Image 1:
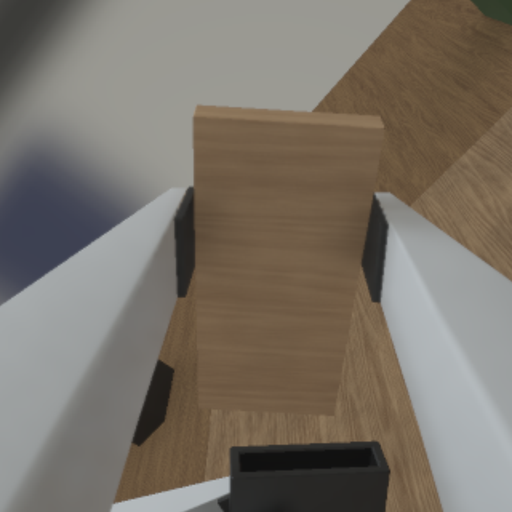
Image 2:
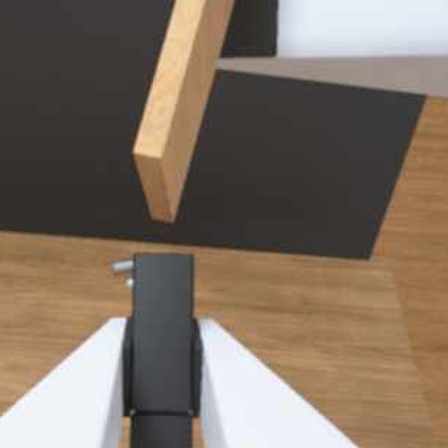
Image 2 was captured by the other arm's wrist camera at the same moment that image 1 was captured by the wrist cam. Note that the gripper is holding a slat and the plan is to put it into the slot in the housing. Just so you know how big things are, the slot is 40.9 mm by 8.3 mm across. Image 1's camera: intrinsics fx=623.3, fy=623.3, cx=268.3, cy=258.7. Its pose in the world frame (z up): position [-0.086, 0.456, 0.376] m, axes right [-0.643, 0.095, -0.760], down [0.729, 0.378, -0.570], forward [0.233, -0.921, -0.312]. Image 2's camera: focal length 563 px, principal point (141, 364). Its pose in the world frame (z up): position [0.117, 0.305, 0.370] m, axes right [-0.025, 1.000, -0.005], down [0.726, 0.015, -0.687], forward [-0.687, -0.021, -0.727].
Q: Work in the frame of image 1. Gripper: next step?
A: Tilt the slat's back end 2° left and 14° to the far side, pivoting on its tip. Turn it 6° counterclockwise, as seen from its back end. Move the slat 13.1 mm right. Then push it straight in.

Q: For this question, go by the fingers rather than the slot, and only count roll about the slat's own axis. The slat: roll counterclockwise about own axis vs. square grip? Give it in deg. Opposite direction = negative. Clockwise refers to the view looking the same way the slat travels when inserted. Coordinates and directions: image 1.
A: 0
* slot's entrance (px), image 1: (308, 458)
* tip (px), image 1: (266, 404)
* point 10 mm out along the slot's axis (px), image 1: (310, 431)
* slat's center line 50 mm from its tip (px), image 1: (277, 266)
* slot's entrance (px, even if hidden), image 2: (162, 276)
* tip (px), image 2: (155, 192)
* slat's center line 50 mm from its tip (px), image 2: (205, 12)
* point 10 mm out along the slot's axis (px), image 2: (162, 240)
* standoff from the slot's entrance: 18.5 mm
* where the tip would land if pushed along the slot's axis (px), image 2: (154, 264)
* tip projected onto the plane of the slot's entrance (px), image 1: (265, 455)
